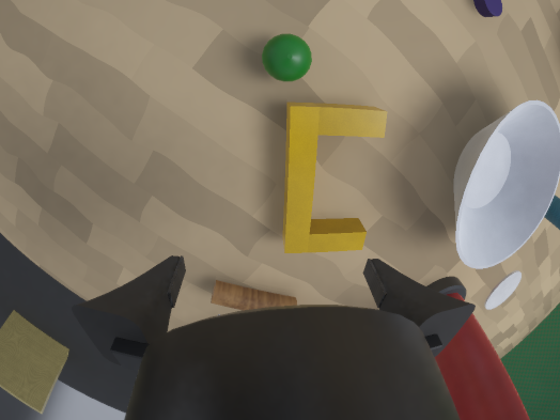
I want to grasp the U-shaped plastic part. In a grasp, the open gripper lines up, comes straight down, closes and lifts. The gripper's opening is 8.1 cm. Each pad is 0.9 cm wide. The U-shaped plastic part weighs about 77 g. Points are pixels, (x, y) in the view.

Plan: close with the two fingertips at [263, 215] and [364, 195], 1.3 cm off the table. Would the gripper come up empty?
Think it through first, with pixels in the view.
Way in: clear.
The fingers overlap it by 0.9 cm from their tips.
Width at the pads: 1.9 cm
Once gripped, the pads press on it head-on.
Weight: about 77 g
Center of mass: [318, 182], 2.6 cm horizontally from the middle of where it's gripped
The pads can hold that.
Answer: No.
